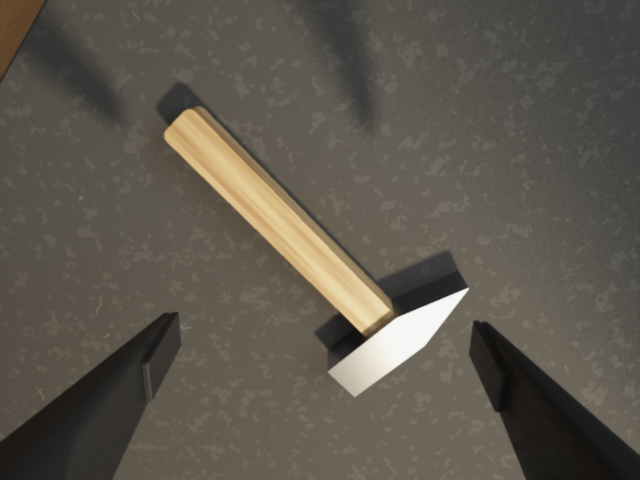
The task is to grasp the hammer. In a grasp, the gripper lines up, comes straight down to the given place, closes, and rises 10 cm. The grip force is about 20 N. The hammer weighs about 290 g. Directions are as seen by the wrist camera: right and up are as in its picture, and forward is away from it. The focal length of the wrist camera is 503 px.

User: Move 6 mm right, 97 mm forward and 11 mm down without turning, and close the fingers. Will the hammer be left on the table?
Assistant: Yes
